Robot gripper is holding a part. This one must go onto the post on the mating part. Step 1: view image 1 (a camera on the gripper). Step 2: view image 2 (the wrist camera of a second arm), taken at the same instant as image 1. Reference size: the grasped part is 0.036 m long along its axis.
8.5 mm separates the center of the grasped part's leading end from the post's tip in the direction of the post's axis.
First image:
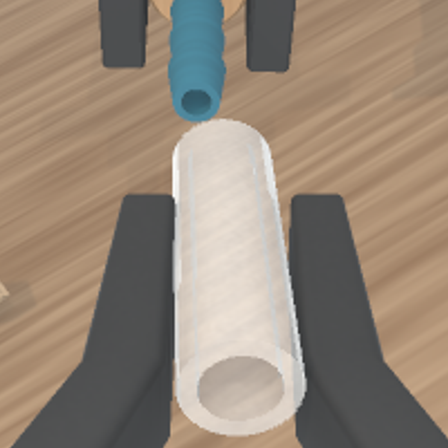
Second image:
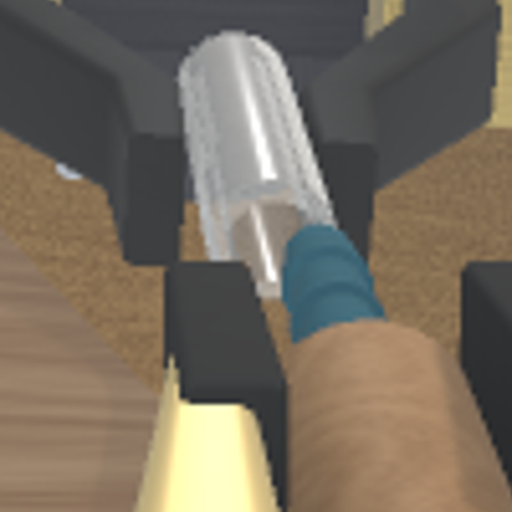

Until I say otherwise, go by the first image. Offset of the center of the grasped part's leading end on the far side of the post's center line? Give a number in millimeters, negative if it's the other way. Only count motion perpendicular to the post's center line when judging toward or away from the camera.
2
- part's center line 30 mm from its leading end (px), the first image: (236, 340)
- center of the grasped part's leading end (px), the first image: (221, 161)
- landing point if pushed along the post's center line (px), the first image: (220, 118)
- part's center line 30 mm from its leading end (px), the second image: (238, 108)
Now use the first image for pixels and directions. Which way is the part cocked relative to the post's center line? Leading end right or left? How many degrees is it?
left, 2°
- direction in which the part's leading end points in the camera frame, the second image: [0.01, 0.41, -0.91]
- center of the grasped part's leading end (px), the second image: (272, 241)
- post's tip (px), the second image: (318, 256)
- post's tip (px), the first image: (196, 102)
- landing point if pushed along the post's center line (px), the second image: (281, 280)
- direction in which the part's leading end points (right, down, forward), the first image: [-0.05, -0.60, 0.80]
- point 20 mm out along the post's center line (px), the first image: (195, 211)
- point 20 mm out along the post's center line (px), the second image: (294, 172)
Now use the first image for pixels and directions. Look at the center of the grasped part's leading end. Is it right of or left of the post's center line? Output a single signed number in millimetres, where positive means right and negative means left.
3
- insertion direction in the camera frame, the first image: [-0.02, -0.65, 0.76]
